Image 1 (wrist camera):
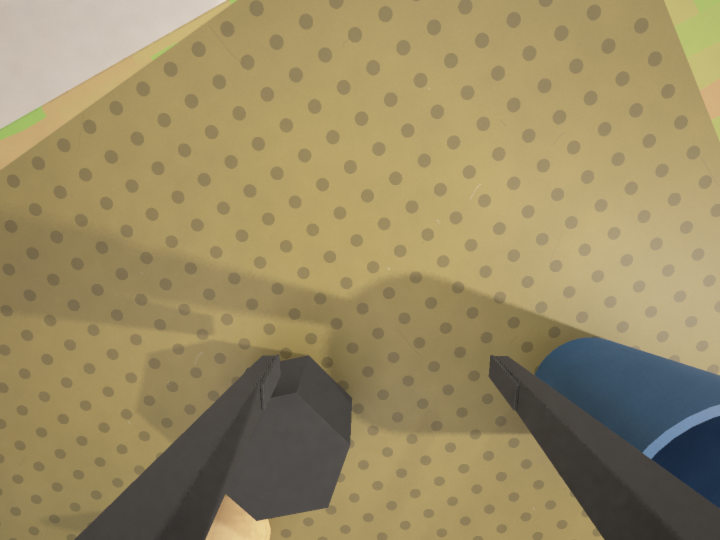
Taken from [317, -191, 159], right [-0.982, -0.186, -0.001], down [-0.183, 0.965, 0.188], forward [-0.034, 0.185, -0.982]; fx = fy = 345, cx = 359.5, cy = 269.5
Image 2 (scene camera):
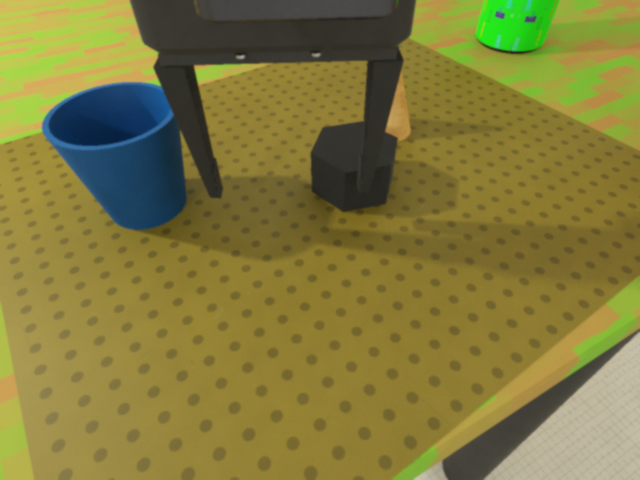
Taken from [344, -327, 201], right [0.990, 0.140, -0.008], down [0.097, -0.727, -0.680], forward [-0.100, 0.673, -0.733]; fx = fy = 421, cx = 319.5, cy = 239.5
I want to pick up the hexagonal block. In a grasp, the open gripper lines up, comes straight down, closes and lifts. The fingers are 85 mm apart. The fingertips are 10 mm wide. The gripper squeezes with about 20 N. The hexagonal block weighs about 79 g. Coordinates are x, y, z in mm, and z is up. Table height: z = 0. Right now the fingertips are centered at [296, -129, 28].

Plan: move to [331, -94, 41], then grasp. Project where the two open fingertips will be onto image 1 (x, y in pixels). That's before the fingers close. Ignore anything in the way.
[168, 447] and [389, 448]

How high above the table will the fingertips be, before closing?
41 mm

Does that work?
No

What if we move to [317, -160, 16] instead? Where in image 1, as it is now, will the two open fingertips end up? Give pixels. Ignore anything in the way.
[247, 277] and [448, 277]

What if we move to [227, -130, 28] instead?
[445, 393] and [650, 393]

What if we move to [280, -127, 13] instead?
[321, 360] and [509, 361]

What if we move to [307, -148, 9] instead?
[270, 302] and [459, 302]
